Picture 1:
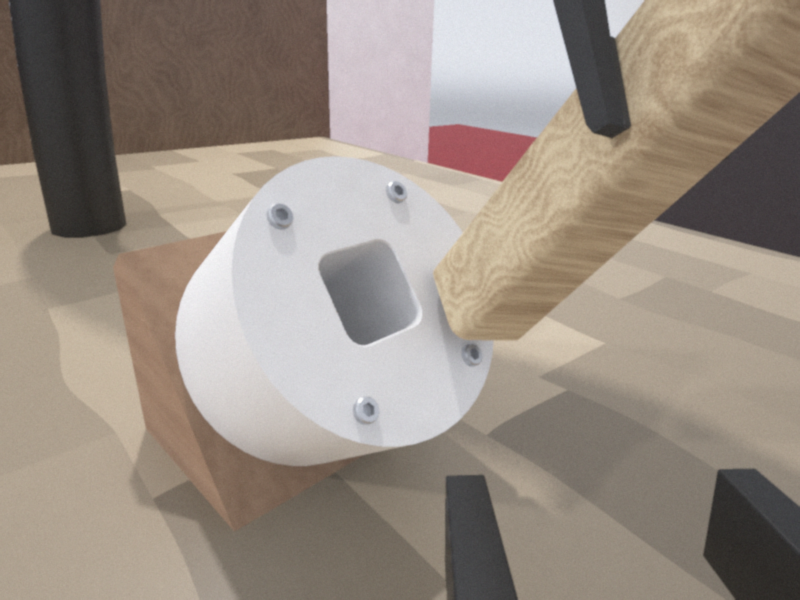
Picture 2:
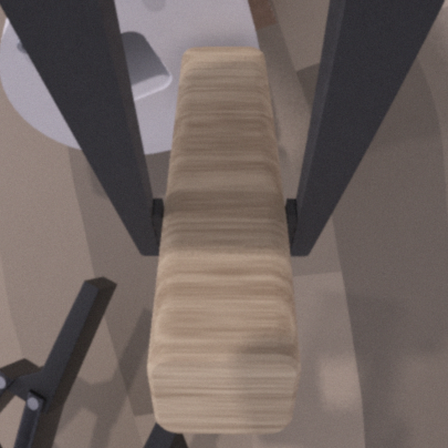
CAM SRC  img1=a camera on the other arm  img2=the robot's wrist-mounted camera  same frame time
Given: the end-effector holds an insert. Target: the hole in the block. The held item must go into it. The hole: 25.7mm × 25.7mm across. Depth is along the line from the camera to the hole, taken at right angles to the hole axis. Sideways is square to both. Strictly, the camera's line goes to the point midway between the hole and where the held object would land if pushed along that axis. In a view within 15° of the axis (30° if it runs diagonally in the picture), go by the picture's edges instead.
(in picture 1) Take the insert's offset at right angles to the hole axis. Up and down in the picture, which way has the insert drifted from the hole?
Down
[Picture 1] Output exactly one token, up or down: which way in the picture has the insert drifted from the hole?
down
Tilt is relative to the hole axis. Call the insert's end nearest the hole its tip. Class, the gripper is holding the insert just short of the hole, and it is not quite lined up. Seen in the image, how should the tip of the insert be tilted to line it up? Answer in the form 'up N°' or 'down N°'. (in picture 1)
up 16°
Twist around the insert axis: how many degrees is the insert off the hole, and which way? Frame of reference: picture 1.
22°, clockwise
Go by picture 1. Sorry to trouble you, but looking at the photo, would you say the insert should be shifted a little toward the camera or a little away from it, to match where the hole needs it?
toward
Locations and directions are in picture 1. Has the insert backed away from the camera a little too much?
Yes
